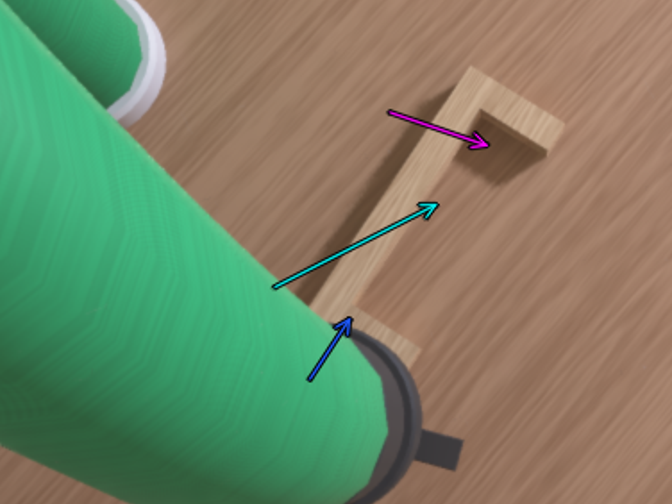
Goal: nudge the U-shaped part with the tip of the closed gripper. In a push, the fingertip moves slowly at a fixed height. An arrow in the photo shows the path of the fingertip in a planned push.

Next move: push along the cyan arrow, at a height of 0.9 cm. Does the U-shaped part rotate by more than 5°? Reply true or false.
true
